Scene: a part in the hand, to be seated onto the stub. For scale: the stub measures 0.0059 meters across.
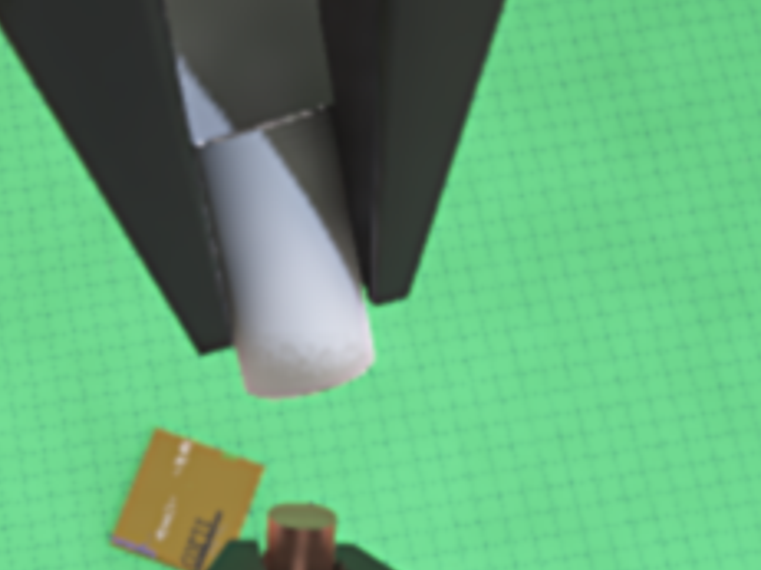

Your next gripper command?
Swing the part's tail end 16.3 degrees right and 3.2 degrees away from the camera, pivoting on its leading end. Shift the part 0.5 mm right and 3.4 mm toward the camera. Then slide it straight on.
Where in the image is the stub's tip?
(302, 515)
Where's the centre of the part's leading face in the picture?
(309, 375)
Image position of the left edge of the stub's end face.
(267, 512)
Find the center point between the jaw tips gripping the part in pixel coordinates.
(285, 271)
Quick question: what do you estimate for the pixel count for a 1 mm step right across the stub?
12.1
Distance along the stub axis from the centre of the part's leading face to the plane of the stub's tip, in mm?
10.8 mm
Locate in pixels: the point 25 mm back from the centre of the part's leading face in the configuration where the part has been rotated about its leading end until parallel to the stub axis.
(340, 22)
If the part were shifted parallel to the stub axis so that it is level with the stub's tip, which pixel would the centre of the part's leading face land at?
(297, 499)
